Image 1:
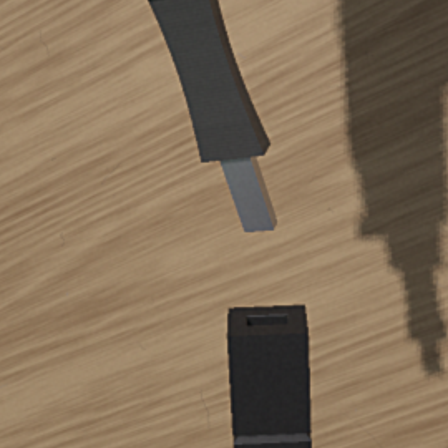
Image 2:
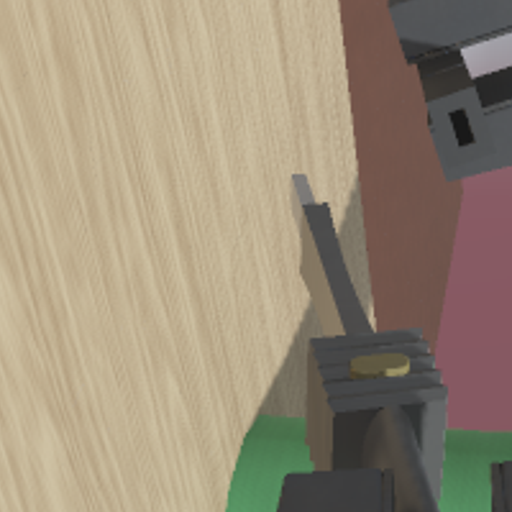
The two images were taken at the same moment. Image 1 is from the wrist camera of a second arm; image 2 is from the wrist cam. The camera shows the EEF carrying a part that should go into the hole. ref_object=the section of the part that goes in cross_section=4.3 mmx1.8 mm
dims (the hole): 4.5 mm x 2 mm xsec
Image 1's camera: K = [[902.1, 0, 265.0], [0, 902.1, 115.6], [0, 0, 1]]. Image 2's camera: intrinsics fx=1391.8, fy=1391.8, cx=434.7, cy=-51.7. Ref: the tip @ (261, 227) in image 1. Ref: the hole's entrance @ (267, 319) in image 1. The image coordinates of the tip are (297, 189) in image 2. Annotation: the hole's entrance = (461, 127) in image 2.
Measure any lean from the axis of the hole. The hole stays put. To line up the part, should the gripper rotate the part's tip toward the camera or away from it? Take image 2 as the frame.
Rotate the tip 12.5° away from the camera.
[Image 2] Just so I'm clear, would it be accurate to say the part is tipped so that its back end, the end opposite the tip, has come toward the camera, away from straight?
No
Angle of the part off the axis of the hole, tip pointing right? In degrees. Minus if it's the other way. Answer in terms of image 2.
-9.9
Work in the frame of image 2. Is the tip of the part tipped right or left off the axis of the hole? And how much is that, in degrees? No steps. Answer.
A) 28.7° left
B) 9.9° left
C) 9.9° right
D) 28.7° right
B
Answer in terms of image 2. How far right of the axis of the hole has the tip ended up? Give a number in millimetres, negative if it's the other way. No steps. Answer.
-20.5
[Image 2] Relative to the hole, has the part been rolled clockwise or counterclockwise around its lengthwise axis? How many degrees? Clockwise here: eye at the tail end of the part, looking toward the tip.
19.4° clockwise
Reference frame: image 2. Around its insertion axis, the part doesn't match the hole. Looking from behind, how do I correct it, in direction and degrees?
Counter-clockwise by 19.4°
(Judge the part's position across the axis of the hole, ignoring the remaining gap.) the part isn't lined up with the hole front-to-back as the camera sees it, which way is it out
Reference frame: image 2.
back, away from the camera
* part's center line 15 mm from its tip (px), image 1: (227, 129)
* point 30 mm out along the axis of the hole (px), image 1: (256, 55)
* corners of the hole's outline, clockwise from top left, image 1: (246, 316), (287, 314), (287, 323), (246, 325)
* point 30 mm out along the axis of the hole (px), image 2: (486, 205)
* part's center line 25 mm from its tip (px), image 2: (336, 304)
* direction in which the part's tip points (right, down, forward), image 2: [-0.25, -0.32, 0.91]
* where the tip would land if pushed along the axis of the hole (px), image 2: (298, 184)
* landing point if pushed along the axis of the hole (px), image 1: (261, 240)
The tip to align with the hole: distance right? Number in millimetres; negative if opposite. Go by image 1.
+0.3
